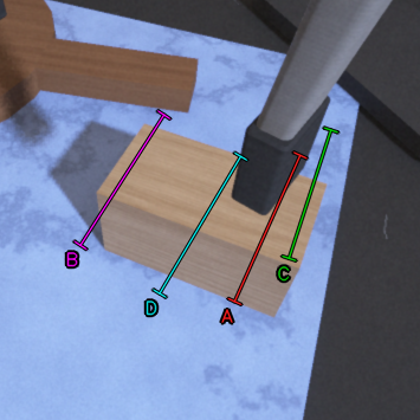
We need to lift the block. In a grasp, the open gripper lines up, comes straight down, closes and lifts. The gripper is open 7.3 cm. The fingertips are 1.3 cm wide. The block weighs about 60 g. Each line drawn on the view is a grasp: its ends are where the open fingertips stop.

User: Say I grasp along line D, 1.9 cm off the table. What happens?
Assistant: It's held firmly, and lifts cleanly.
